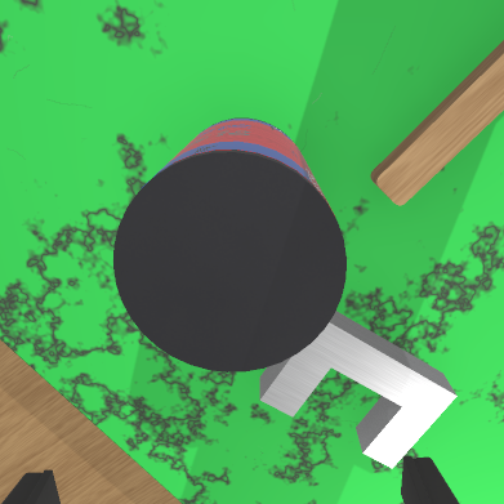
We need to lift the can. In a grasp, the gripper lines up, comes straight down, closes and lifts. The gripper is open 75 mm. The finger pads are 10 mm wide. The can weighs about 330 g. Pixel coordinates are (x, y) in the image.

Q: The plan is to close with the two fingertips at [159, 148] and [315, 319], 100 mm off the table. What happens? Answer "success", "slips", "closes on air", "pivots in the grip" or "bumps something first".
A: success
